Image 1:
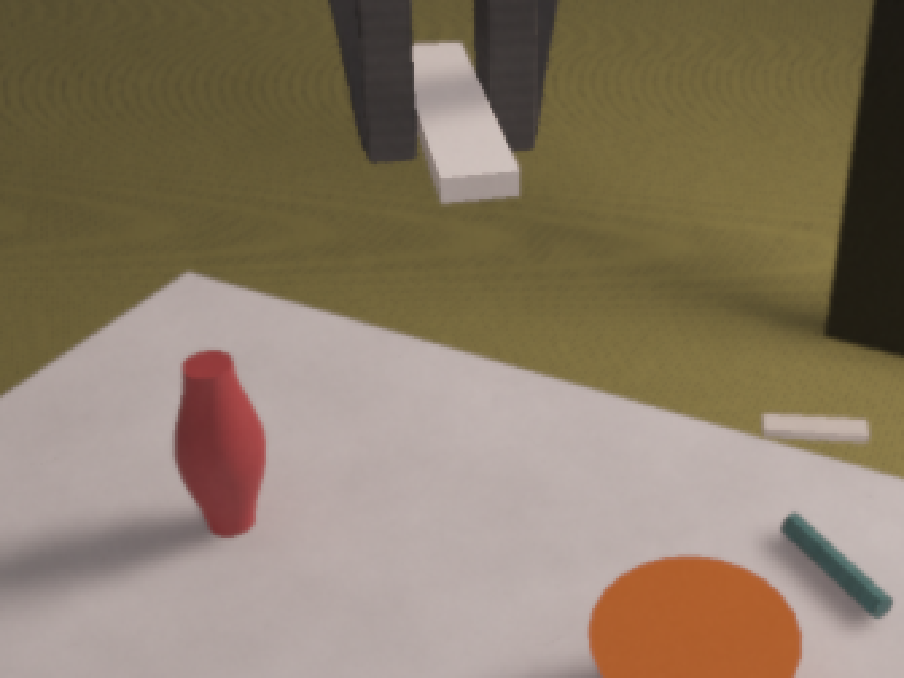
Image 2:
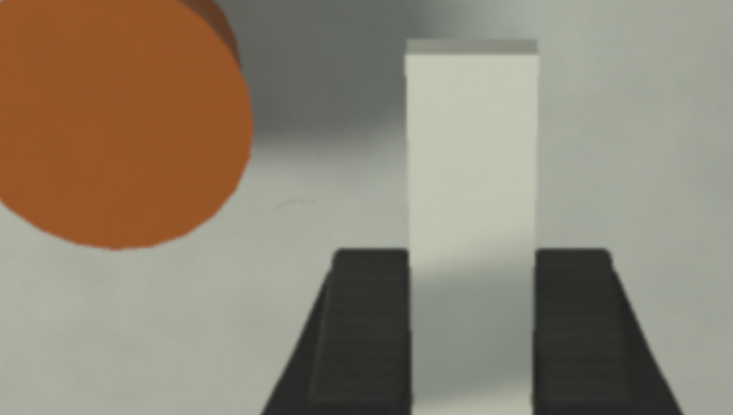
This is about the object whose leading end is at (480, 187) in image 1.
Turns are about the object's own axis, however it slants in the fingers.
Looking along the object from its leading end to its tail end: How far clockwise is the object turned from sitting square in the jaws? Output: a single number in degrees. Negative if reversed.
0
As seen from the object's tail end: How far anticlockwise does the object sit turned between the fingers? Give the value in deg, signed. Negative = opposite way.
0
